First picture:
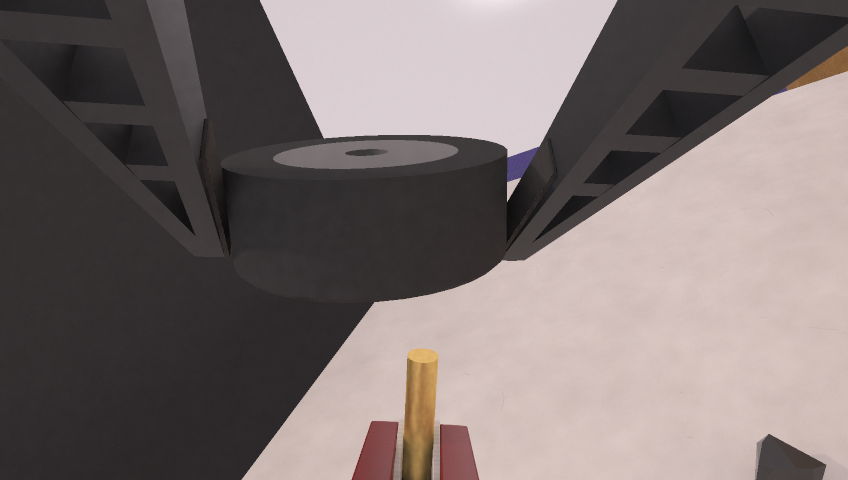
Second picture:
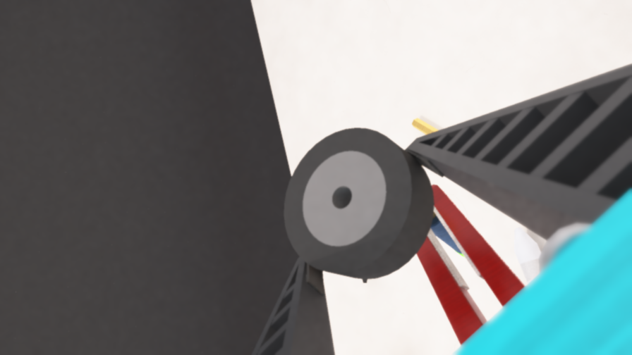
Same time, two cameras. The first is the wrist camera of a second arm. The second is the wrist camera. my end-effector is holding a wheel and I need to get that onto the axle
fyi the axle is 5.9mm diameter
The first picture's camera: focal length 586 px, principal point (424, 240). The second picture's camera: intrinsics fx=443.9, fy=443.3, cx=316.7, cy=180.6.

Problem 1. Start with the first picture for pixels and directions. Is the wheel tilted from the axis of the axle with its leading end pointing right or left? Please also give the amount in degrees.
right, 5°

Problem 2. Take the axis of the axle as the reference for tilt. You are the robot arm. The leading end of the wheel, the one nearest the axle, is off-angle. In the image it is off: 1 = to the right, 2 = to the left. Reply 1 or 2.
1

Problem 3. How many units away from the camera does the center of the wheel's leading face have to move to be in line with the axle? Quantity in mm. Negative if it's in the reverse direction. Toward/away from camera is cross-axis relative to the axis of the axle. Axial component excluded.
10.3

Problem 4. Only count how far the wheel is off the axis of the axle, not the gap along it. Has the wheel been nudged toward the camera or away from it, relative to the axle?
Toward it

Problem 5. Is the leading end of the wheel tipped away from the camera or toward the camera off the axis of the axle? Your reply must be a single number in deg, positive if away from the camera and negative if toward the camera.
1

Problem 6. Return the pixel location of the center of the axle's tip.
(422, 355)

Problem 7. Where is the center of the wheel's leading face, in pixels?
(372, 252)

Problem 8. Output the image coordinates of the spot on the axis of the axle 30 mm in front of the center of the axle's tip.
(431, 200)

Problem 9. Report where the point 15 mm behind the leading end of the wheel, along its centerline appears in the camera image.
(367, 159)

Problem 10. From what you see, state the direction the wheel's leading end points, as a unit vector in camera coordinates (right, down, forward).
[0.03, 0.96, 0.29]

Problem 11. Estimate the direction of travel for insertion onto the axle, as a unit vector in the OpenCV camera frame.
[-0.05, 0.96, 0.28]

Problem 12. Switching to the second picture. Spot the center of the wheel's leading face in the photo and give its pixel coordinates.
(369, 210)

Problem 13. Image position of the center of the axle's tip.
(404, 192)

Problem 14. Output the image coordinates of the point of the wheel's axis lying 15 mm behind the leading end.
(343, 198)

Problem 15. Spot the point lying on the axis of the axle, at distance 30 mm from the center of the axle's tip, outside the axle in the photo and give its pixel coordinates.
(368, 160)

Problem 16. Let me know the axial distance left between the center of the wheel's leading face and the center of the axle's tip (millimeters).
23.3 mm

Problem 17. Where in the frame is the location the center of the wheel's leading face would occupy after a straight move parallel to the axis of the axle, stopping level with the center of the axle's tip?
(398, 229)

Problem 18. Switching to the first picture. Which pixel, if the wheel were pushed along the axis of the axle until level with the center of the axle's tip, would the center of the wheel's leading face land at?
(369, 381)

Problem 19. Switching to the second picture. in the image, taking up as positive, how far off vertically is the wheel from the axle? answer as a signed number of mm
-13.5 mm

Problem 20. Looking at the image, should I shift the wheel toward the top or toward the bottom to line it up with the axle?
Shift it toward the top of the image.

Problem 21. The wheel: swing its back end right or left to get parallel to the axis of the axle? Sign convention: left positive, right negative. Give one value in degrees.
-4

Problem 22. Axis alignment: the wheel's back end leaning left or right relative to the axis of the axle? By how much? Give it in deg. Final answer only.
left, 4°
